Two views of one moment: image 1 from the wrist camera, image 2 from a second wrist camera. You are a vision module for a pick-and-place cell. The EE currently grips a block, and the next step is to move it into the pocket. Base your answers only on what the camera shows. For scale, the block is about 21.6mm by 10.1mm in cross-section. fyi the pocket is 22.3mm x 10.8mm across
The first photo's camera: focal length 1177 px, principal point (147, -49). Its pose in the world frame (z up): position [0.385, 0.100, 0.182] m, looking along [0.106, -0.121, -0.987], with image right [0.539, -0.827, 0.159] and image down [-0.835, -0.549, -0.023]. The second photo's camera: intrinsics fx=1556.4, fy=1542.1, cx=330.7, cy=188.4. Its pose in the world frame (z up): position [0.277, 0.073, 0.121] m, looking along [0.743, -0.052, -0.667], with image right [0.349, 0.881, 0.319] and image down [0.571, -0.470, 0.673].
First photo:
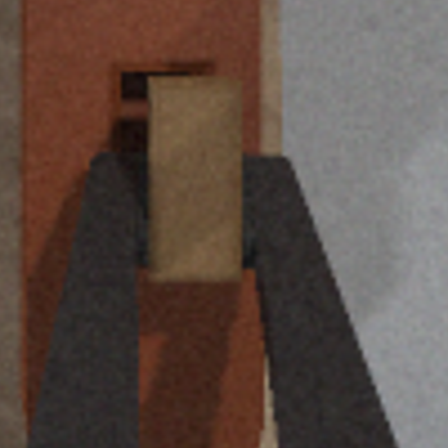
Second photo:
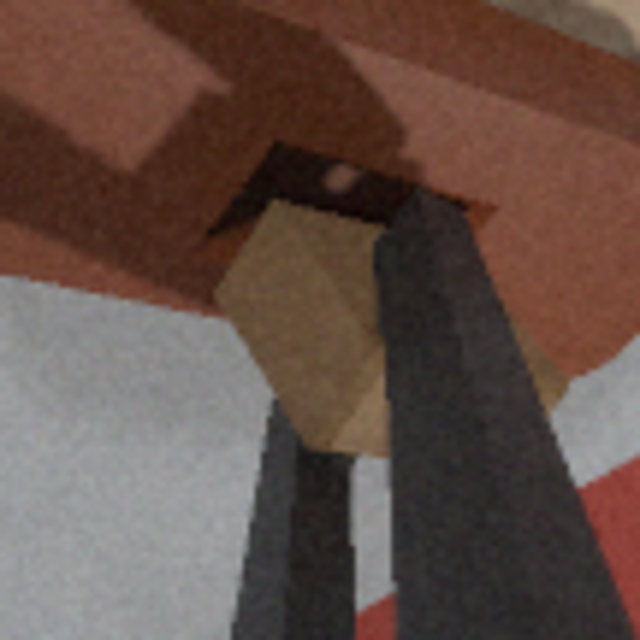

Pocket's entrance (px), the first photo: (164, 160)
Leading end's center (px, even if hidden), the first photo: (187, 161)
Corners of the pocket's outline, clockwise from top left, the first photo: (121, 73), (205, 71), (206, 246), (122, 250)
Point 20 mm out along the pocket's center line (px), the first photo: (195, 187)
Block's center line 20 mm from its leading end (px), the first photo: (197, 180)
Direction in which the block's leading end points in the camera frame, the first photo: [-0.02, 0.07, 1.00]
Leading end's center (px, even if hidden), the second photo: (335, 262)
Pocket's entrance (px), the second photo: (349, 231)
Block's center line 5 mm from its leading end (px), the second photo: (361, 298)
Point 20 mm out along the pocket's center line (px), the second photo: (433, 406)
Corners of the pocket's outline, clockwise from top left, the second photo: (280, 157), (478, 215), (410, 295), (212, 248)
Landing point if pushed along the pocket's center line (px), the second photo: (331, 252)
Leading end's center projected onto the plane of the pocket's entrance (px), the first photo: (185, 160)

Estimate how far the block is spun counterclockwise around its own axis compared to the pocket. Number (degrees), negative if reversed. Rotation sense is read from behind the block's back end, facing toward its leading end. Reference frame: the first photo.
-1.0

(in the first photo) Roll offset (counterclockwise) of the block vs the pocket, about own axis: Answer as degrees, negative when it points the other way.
-1.0

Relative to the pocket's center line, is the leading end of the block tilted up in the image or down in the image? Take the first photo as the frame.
Down

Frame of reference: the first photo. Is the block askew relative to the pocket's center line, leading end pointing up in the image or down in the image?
Down

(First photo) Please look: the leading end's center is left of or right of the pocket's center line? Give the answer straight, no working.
Right
